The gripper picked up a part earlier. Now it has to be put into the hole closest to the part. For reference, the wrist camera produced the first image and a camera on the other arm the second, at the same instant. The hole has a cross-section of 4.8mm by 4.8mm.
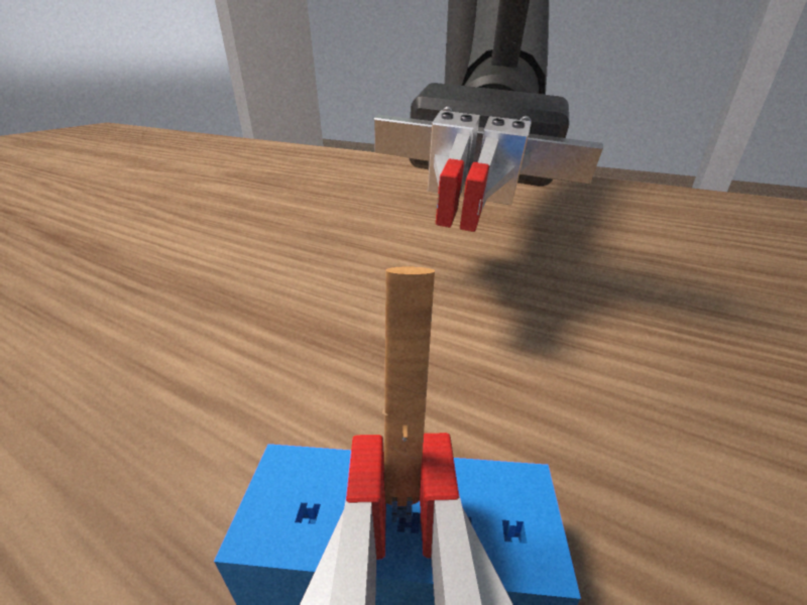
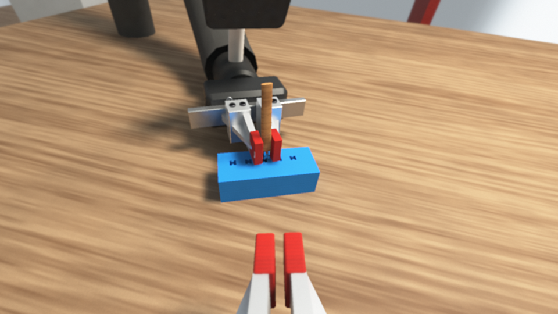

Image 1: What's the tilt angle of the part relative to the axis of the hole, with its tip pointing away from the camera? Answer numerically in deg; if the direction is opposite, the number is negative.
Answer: 0

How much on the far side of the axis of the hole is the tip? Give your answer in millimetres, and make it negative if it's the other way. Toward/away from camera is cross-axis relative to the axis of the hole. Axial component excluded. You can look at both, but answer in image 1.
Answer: 0.2

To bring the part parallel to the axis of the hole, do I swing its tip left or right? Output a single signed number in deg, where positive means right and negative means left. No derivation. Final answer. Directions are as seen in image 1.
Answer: 2

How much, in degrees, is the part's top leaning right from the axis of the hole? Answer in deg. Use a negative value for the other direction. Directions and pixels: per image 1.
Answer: 2

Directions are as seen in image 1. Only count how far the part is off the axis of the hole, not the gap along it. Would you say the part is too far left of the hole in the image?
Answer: Yes

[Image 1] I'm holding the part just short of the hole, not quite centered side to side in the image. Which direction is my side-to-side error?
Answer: Leftward.

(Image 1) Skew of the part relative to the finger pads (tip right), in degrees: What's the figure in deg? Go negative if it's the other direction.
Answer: -2

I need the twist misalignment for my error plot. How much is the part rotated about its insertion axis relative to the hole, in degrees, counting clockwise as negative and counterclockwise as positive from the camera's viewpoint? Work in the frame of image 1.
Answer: 7°

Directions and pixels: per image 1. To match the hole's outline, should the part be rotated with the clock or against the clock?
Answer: with
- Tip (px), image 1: x=401, y=513
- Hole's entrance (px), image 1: x=408, y=522
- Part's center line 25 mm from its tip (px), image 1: x=404, y=436
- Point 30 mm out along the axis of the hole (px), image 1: x=407, y=430
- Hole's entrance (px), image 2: x=263, y=160
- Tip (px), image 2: x=265, y=157
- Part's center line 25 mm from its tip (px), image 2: x=266, y=130
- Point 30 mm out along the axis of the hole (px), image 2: x=265, y=128
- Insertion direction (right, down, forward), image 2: [-0.08, 0.75, 0.66]
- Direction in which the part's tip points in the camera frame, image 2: [-0.05, 0.74, 0.68]
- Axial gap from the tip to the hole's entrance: 3.0 mm
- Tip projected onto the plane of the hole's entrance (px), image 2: x=265, y=160
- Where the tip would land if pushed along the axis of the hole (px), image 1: x=401, y=521

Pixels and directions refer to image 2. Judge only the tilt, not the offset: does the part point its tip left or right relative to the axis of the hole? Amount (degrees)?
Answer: 2 degrees right

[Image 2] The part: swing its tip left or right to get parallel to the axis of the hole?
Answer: Left
